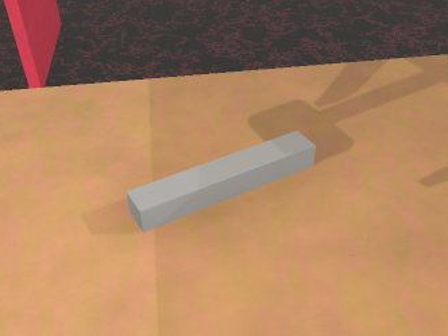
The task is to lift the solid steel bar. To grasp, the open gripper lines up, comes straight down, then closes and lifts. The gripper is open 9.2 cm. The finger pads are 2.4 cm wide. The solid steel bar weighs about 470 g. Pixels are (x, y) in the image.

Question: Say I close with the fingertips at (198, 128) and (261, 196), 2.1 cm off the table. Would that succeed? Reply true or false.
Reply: false
